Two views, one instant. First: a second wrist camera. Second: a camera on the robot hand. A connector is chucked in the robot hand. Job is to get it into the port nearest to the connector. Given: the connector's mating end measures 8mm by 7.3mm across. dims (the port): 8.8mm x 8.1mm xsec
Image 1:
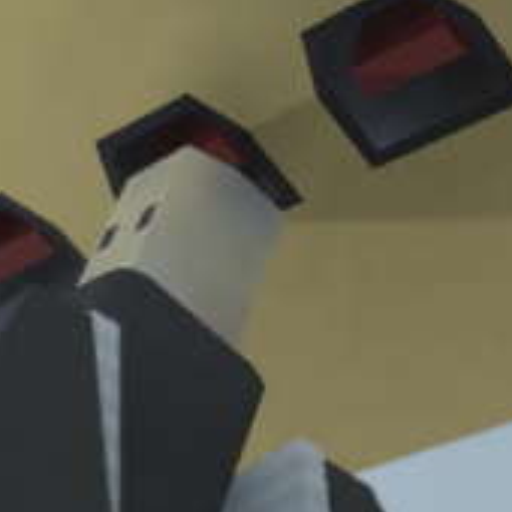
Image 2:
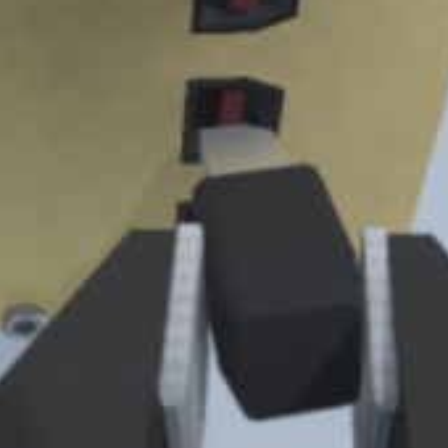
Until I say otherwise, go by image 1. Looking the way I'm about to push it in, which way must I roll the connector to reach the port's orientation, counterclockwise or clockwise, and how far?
Clockwise, 7°.

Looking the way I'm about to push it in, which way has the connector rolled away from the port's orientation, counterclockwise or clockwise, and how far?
Counterclockwise, 7°.

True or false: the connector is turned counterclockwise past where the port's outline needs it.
True

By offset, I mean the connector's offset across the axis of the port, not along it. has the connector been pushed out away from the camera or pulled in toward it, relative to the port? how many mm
pulled in toward the camera, 1.7 mm

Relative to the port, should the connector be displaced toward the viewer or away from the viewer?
Away from the viewer

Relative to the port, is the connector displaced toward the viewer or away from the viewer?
Toward the viewer

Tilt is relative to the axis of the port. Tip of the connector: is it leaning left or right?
Right.

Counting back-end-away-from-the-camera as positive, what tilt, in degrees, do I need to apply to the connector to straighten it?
-11 degrees

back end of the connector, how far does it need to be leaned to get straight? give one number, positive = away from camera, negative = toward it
-11°

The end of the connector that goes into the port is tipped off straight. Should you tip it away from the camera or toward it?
away

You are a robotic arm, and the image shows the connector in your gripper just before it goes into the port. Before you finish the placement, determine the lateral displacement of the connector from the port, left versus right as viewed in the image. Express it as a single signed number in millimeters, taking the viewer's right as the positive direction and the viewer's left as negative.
+1.2 mm
